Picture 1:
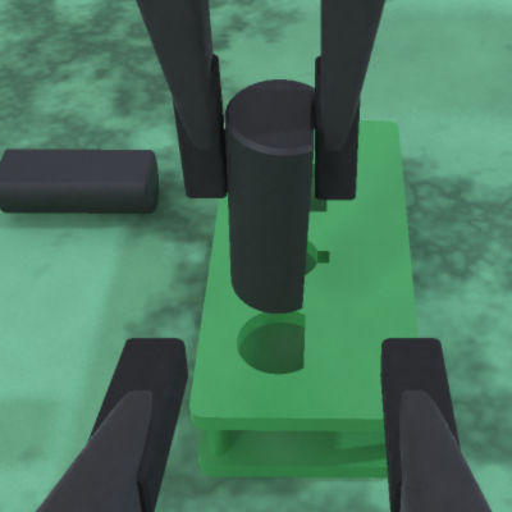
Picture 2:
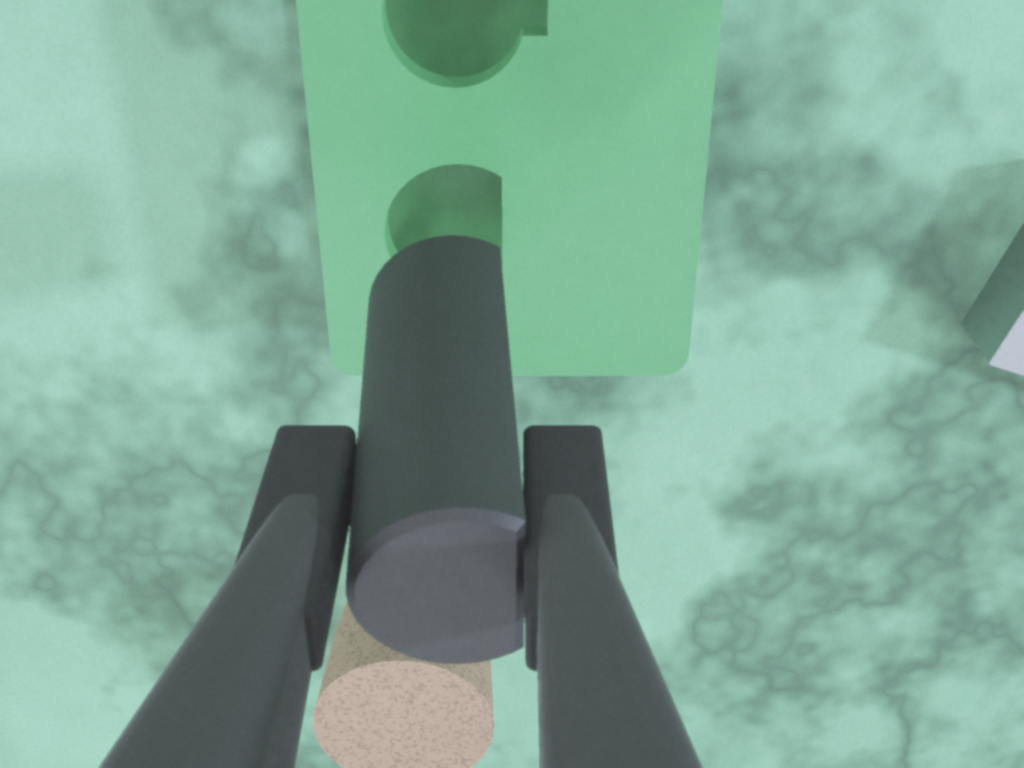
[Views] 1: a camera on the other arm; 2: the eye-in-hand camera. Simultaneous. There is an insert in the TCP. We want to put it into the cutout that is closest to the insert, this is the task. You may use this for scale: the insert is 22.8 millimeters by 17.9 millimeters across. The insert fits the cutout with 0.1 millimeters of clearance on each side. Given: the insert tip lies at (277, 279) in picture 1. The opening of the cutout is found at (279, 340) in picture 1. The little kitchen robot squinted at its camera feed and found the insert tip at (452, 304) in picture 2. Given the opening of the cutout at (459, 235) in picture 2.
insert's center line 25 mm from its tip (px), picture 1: (279, 208)
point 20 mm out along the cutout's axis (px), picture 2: (453, 294)
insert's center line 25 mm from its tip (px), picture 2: (455, 421)
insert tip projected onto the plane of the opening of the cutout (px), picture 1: (279, 340)
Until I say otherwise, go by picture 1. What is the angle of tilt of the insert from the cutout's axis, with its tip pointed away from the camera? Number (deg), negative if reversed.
6.4
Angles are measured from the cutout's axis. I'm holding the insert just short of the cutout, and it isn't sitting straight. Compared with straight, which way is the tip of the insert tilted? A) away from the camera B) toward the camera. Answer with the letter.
A
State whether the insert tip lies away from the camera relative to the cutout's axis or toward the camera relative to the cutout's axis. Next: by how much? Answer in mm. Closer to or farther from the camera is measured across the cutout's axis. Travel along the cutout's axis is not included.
0.1 mm away
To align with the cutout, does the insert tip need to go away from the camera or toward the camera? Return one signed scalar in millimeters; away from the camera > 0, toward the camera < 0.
-0.1
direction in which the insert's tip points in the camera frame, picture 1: [-0.08, 0.60, 0.79]
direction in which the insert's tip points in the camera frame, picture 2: [-0.06, -0.61, 0.79]
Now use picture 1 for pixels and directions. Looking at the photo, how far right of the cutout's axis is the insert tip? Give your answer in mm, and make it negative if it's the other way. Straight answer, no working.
0.0
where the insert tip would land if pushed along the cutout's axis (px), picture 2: (459, 234)
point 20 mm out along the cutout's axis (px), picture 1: (277, 288)
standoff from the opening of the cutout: 23.0 mm
